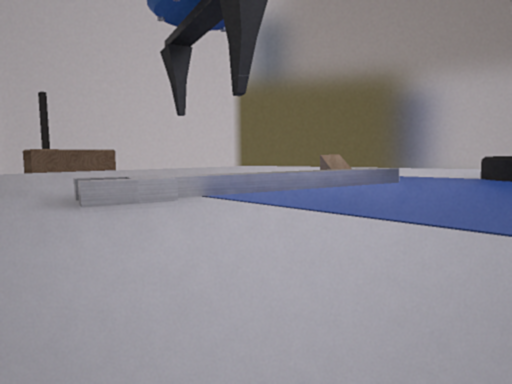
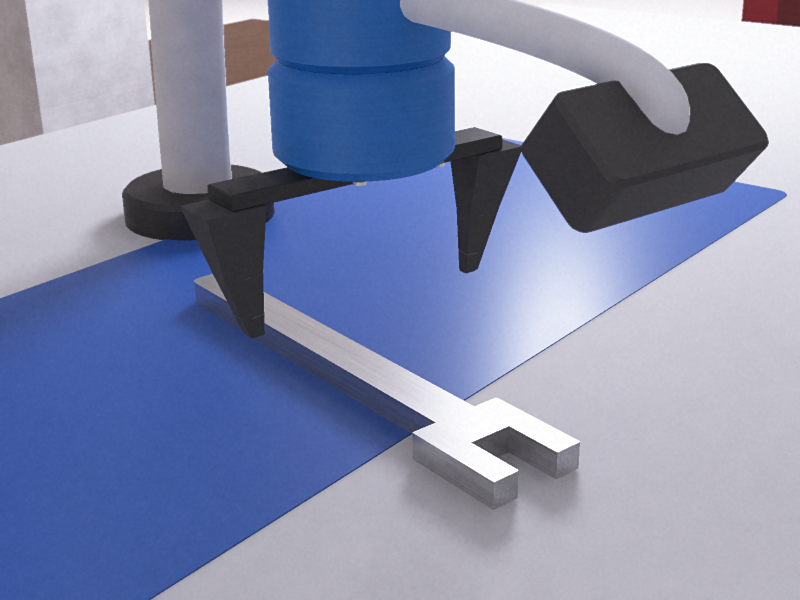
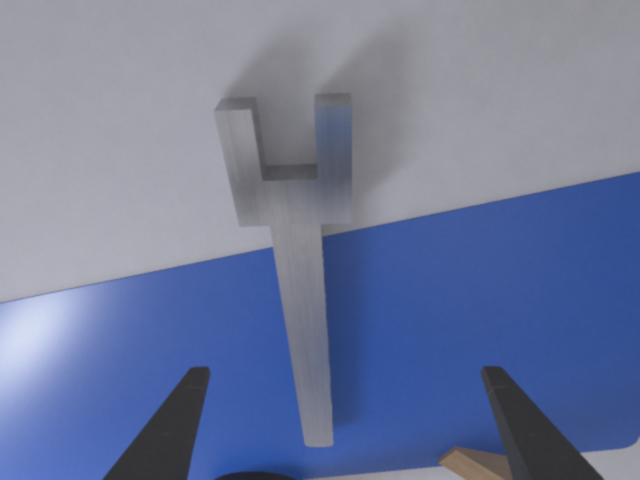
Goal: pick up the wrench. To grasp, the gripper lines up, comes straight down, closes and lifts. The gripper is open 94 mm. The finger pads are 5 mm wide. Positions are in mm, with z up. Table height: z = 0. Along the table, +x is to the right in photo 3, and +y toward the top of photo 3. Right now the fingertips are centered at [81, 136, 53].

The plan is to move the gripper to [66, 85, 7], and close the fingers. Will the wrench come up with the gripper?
Yes.

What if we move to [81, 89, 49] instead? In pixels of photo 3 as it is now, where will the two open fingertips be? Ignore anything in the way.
[231, 422] and [449, 422]

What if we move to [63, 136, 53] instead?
[159, 369] and [431, 368]

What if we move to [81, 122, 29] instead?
[229, 336] and [454, 335]

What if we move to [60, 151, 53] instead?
[139, 342] and [430, 341]

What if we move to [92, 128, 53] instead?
[244, 382] and [507, 382]

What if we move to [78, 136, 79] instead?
[180, 445] and [500, 446]

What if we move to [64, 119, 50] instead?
[177, 385] and [423, 385]

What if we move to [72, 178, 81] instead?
[109, 371] and [529, 371]
